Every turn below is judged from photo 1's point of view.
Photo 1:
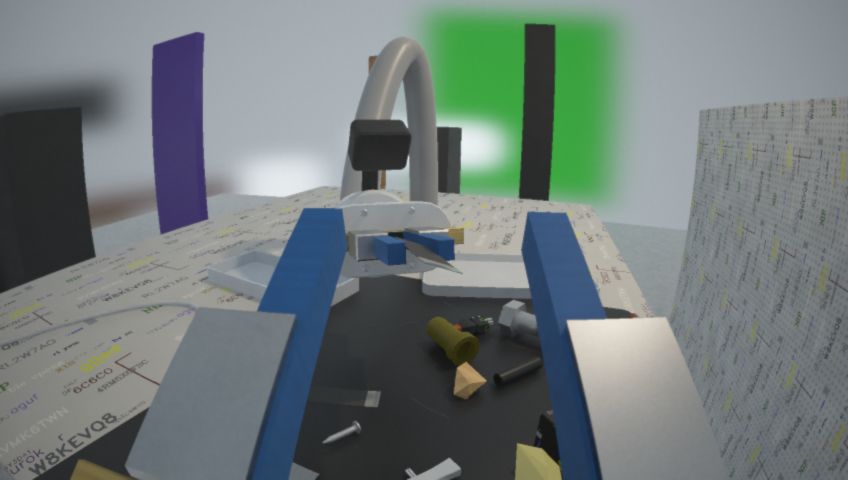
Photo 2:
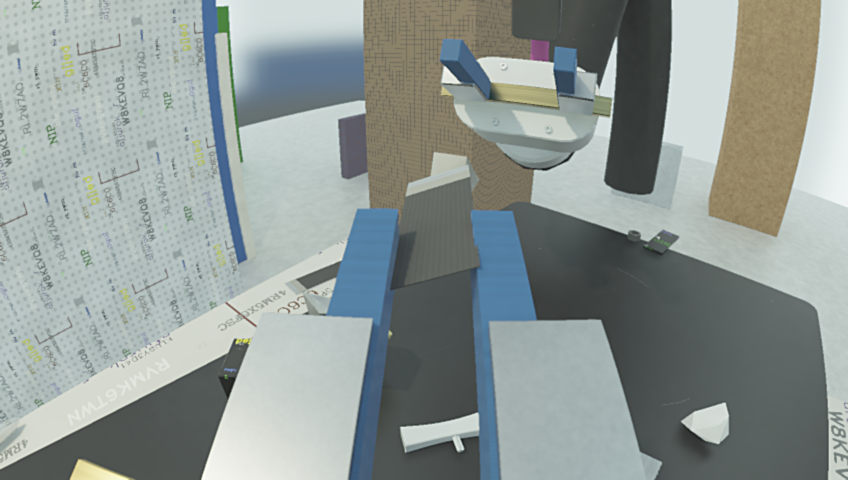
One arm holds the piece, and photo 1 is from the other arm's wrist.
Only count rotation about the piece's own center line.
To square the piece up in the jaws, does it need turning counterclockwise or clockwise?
counterclockwise
